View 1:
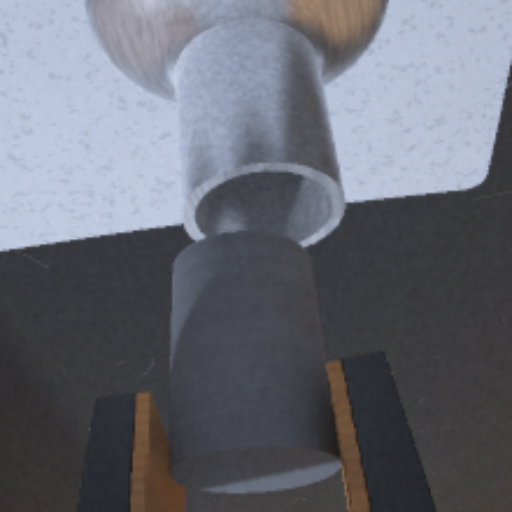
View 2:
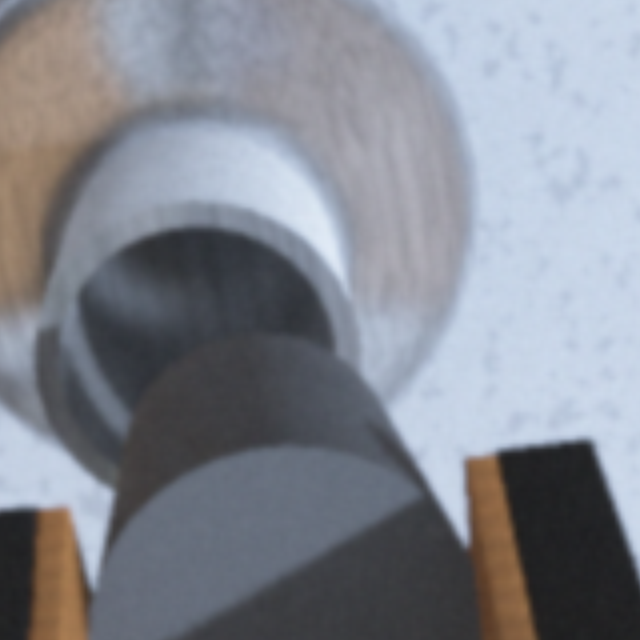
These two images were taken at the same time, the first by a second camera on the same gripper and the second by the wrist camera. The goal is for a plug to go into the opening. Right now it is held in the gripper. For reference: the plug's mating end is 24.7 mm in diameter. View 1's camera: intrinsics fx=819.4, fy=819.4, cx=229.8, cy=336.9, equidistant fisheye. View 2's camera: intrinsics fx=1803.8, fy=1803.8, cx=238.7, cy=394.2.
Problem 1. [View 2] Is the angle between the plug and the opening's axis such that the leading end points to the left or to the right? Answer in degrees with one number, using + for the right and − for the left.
-1
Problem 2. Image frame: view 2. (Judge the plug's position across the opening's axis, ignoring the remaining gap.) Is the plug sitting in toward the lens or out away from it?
out
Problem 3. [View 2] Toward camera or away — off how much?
5.1 mm away from the camera.
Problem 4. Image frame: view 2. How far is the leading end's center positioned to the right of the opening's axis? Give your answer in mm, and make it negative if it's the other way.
5.0
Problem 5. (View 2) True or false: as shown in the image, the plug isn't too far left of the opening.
True
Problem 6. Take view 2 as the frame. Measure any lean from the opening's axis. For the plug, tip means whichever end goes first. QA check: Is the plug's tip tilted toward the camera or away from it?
The tip is tilted 2° away from the camera.
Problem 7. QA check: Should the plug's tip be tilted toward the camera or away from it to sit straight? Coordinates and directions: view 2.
The tip should be tilted 2° toward the camera.
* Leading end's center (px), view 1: [241, 267]
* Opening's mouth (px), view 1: [264, 213]
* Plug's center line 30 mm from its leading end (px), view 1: [252, 438]
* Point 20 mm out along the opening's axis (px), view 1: [275, 310]
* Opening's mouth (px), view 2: [198, 362]
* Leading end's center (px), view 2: [259, 465]
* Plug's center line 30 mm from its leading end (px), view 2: [282, 604]
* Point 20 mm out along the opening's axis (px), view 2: [197, 434]
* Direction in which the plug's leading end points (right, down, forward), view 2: [-0.04, -0.28, 0.96]
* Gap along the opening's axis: 14.0 mm
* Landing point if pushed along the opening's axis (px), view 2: [254, 412]
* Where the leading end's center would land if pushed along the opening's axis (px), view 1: [235, 199]
